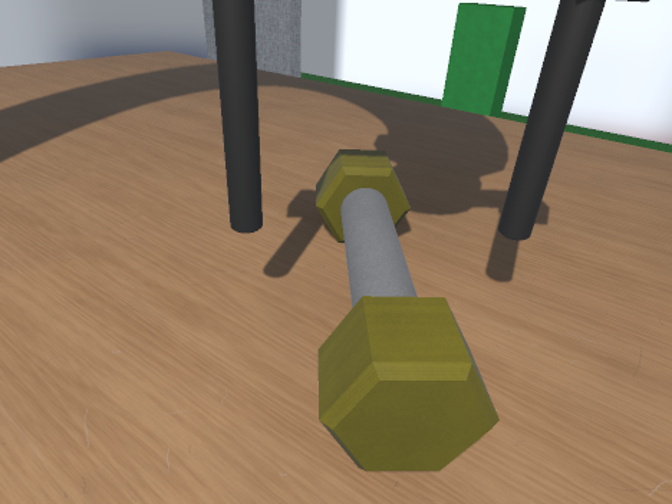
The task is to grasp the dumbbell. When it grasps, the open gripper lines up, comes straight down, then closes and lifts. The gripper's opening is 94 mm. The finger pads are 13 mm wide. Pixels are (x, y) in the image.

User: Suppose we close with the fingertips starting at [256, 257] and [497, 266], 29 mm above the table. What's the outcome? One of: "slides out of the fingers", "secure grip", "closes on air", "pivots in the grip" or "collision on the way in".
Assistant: slides out of the fingers
